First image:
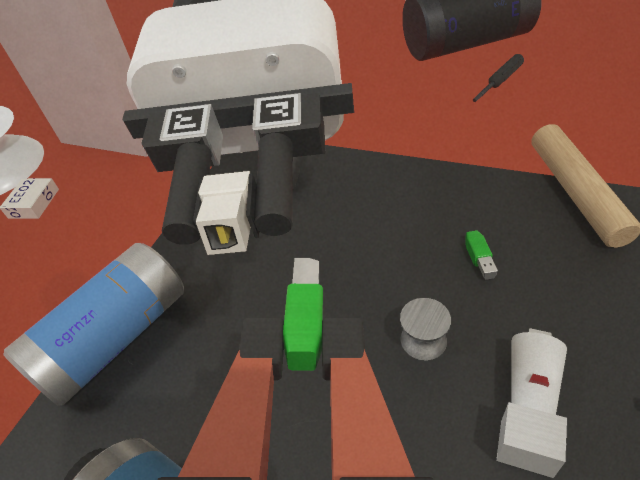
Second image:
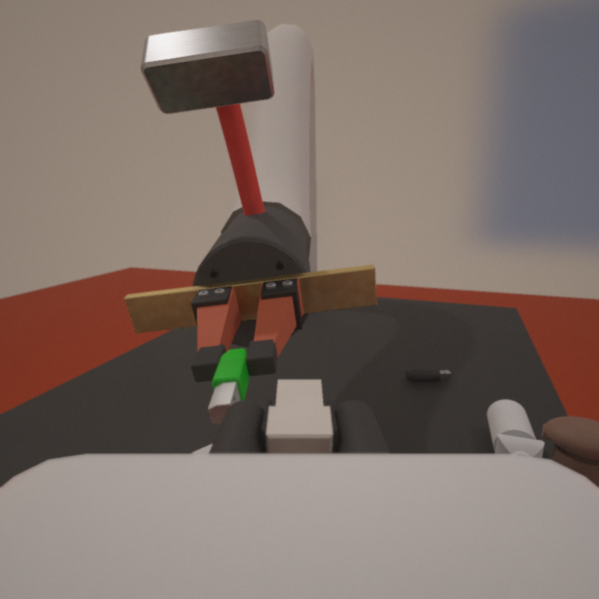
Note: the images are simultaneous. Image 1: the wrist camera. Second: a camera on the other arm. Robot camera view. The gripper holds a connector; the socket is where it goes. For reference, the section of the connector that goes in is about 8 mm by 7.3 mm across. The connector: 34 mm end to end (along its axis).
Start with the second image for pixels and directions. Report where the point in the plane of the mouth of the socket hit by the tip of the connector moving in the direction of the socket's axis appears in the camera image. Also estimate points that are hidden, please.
[217, 427]

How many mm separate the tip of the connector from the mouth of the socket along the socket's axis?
5.4 mm

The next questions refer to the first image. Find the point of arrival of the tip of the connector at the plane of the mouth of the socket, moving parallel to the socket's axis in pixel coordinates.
[307, 255]

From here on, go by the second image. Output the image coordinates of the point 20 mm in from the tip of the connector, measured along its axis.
[232, 378]

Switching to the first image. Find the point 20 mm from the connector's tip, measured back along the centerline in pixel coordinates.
[304, 317]

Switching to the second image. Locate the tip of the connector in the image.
[221, 415]

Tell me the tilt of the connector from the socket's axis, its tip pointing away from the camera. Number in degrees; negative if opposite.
0

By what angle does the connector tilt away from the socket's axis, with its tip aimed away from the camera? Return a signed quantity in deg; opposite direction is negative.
0

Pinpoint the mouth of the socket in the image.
[299, 398]

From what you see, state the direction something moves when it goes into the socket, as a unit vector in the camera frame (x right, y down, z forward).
[0.00, 0.40, -0.92]

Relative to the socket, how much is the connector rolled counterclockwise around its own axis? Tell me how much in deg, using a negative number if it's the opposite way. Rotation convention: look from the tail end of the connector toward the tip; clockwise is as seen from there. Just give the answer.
-7

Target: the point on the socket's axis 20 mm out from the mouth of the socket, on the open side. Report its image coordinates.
[299, 361]

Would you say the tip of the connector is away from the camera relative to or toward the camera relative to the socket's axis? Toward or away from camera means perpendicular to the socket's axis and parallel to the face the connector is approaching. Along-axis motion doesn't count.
Away

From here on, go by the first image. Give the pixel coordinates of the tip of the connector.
[307, 267]

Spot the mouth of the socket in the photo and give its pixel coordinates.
[221, 236]

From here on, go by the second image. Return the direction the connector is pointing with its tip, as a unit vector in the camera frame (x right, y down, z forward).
[-0.02, 0.39, -0.92]

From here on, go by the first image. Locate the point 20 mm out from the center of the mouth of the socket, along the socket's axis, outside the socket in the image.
[209, 283]

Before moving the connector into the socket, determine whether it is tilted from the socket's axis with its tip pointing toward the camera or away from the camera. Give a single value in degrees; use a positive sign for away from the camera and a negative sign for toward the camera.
-1
